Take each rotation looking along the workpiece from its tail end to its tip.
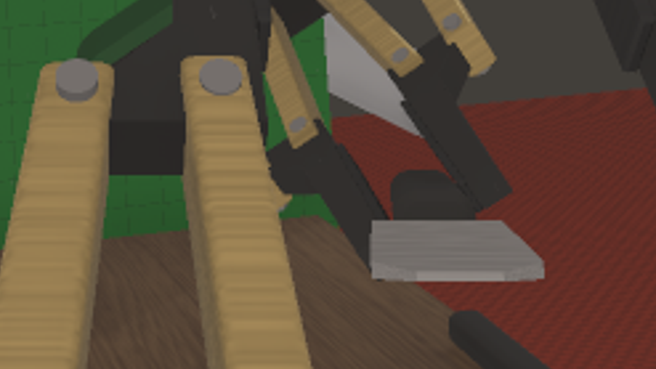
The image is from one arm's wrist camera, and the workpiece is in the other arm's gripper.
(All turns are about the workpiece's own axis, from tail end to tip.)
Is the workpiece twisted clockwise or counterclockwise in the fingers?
counterclockwise
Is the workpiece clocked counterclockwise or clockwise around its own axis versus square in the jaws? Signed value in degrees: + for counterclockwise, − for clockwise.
31.5
